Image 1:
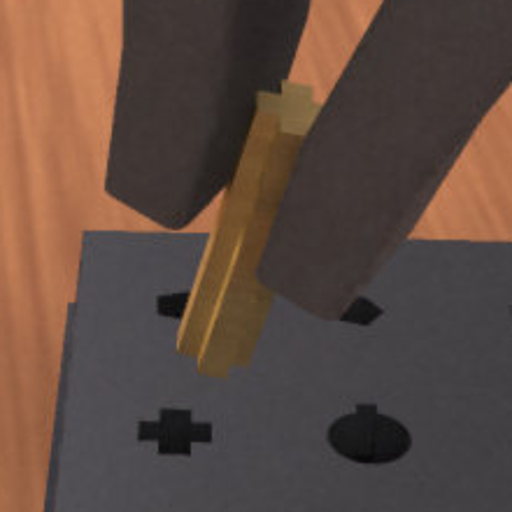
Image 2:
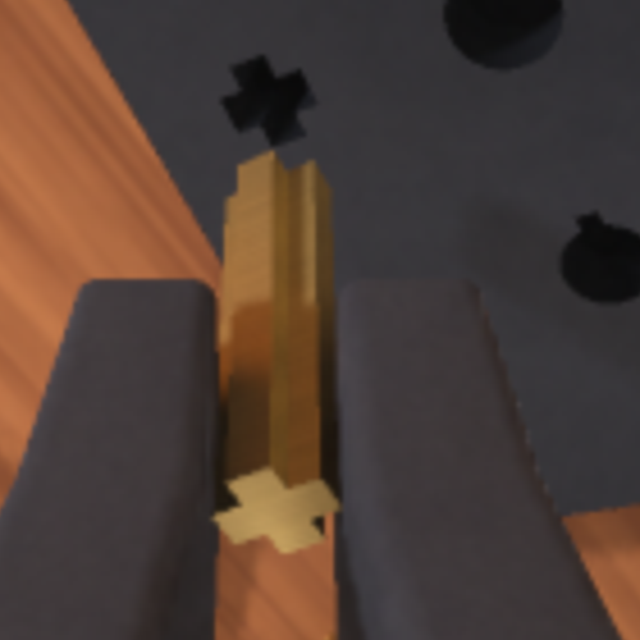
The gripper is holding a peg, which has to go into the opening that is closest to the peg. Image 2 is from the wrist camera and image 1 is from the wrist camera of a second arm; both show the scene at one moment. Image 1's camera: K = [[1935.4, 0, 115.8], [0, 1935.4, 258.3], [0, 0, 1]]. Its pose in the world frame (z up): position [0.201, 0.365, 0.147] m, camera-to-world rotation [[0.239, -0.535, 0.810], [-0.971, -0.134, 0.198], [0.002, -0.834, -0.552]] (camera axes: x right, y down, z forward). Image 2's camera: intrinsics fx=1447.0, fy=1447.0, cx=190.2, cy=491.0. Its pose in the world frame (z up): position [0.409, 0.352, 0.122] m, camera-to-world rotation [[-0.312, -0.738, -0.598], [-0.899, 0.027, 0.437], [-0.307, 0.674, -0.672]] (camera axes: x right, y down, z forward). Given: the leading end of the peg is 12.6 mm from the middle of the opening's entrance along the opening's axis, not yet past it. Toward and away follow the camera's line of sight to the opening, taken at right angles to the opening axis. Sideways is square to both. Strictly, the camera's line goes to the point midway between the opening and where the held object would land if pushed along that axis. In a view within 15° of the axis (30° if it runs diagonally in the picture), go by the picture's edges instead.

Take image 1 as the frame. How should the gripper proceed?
Tilt the peg's tail end 12 degrees to the left and 10 degrees further from the camera, pivoting on its tip. Move the peg 4 mm to the left and 2 mm further from the camera. Then guide it straight in.
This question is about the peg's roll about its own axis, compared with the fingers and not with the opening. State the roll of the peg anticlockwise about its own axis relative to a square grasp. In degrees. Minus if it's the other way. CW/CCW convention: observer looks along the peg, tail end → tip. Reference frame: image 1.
28
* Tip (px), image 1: (212, 350)
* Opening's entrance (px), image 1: (175, 431)
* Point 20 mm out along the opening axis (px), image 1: (178, 275)
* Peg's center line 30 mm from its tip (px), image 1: (289, 128)
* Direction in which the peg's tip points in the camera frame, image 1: [-0.20, 0.70, 0.68]
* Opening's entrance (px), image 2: (268, 102)
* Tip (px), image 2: (278, 194)
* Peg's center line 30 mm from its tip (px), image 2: (276, 483)
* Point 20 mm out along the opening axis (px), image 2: (194, 236)
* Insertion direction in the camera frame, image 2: [0.31, -0.67, 0.67]
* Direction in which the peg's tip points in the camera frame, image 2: [0.04, -0.74, 0.68]
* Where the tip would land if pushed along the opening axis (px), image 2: (319, 112)
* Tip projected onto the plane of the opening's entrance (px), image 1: (209, 446)
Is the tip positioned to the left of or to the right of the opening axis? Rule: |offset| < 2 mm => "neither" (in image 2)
Right
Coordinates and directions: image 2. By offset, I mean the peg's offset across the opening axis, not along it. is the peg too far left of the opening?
no
